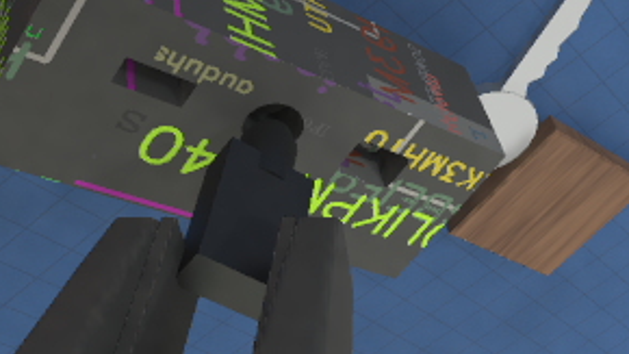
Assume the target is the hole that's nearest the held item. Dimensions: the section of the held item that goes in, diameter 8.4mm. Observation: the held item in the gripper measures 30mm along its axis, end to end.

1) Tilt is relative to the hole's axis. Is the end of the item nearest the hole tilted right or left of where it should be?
right
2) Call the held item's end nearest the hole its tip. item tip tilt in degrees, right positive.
17
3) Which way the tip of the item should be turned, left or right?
It should be turned to the left.
